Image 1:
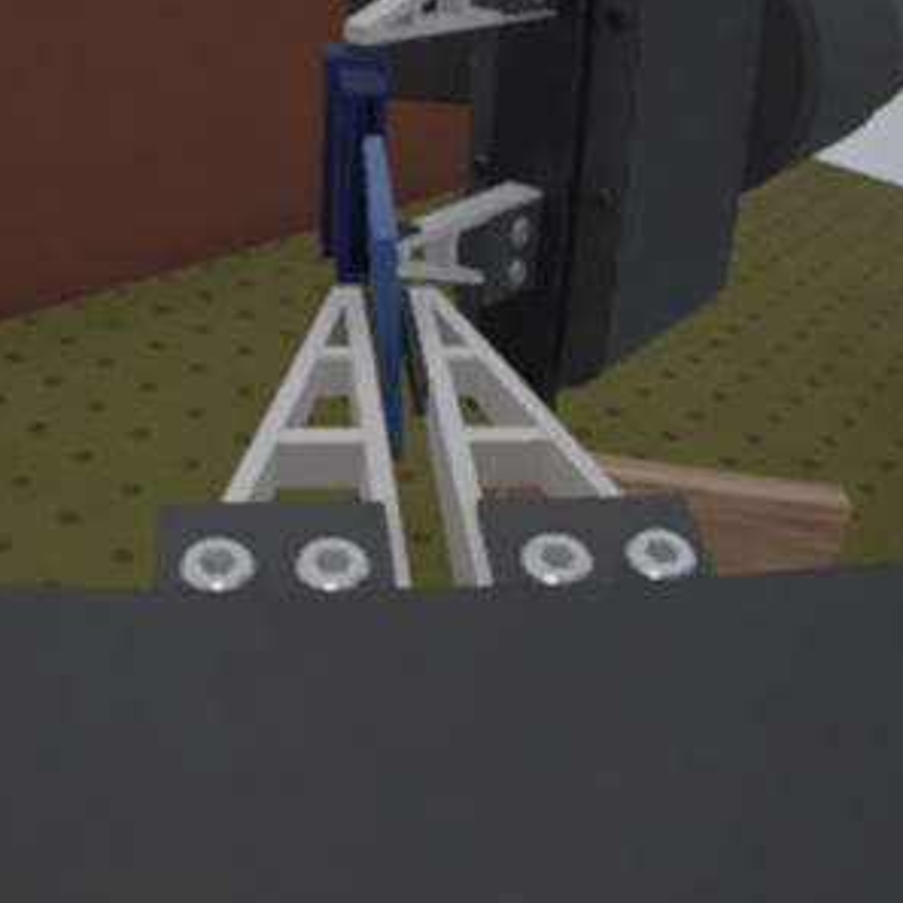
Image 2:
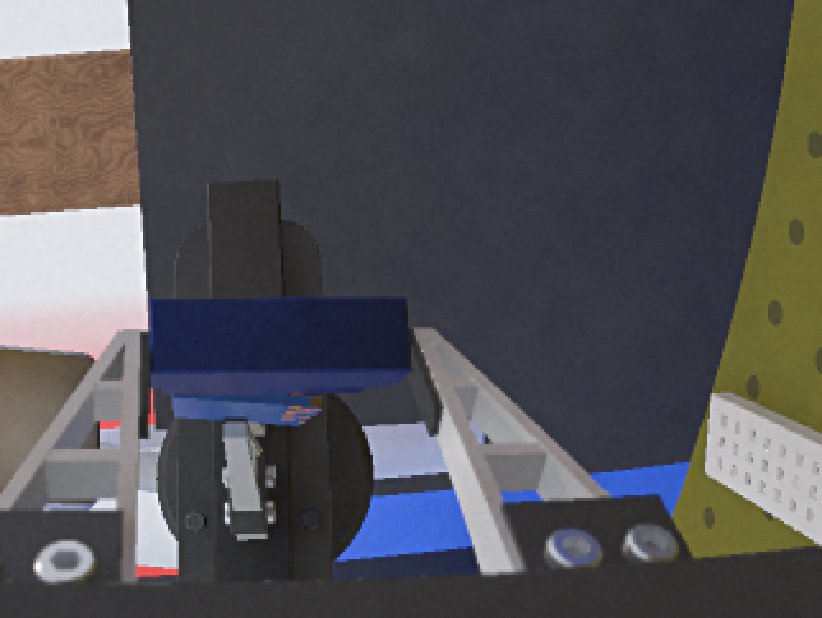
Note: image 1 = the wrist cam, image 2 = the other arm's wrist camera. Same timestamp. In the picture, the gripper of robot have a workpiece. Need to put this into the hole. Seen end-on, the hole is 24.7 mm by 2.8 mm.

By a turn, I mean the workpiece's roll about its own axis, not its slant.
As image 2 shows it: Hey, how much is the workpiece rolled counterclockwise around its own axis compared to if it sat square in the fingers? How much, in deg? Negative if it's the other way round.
-5

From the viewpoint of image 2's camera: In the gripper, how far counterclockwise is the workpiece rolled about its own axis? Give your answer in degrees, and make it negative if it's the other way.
-5

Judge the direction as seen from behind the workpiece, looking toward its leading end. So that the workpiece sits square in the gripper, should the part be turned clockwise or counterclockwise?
Clockwise

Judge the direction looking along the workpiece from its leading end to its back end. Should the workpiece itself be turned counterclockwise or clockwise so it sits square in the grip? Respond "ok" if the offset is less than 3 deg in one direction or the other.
Counterclockwise
